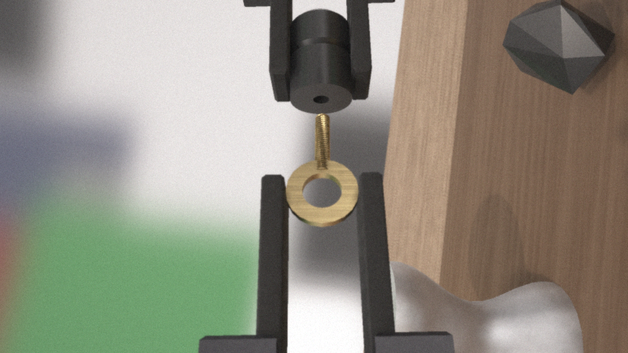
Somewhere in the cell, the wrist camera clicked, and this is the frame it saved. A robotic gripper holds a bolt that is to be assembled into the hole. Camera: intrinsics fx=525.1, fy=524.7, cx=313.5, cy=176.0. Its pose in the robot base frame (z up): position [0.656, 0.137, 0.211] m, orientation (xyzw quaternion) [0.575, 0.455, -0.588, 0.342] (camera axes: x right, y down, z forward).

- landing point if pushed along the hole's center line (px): [321, 86]
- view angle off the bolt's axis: 52°
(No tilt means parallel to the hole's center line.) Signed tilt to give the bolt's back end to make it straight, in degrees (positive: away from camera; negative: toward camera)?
+10°
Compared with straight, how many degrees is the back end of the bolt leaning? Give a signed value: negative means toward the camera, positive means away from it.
-10°
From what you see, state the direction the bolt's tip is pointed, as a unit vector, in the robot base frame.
[-0.98, -0.18, 0.07]
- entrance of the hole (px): [321, 99]
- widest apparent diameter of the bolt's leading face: 15 px
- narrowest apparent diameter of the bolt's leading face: 9 px
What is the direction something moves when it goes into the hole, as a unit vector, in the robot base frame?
[-0.99, 0.00, 0.12]
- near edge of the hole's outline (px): [321, 95]
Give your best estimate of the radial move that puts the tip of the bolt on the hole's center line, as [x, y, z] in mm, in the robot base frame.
[-0.1, -7.3, -0.8]
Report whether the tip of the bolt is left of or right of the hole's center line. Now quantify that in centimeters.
0.0 cm
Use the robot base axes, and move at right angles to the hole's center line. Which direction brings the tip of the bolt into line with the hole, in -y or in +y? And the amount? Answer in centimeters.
0.7 cm -y
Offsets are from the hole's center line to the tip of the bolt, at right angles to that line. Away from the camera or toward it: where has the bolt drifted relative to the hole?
Toward it
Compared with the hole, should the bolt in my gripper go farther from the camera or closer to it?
It should go farther from the camera.
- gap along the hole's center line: 1.0 cm
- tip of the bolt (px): [322, 117]
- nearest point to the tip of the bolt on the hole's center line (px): [321, 129]
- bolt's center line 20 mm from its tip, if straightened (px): [324, 188]
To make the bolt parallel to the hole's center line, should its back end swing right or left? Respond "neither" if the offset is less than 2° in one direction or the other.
neither
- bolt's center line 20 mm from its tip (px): [322, 182]
